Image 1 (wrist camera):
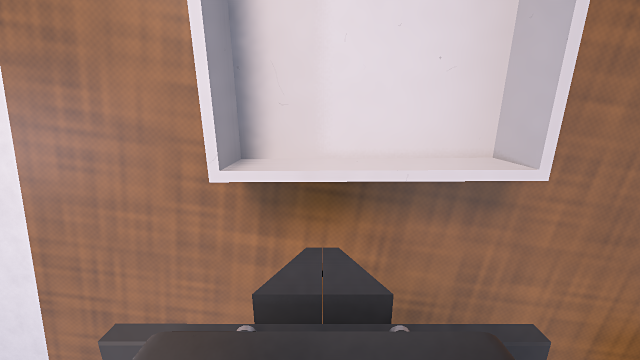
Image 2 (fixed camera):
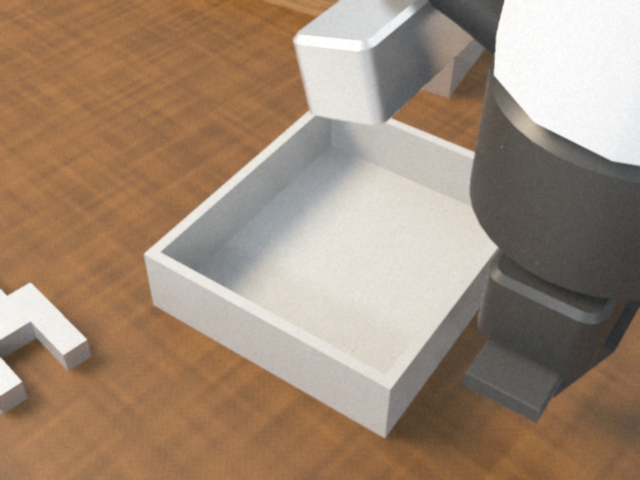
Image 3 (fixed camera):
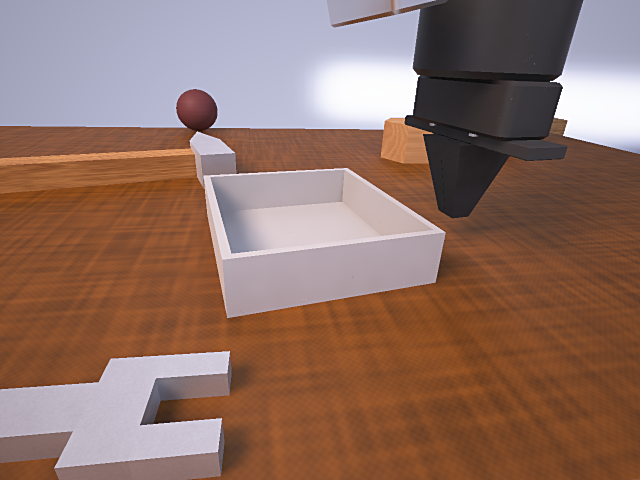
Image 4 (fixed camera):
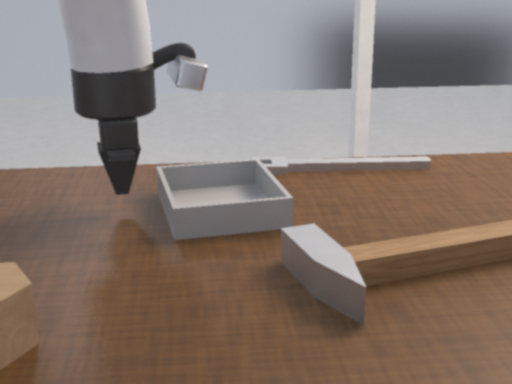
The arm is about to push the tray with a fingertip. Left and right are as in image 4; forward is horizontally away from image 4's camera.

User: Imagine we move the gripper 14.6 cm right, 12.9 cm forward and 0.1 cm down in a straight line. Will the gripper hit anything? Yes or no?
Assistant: Yes
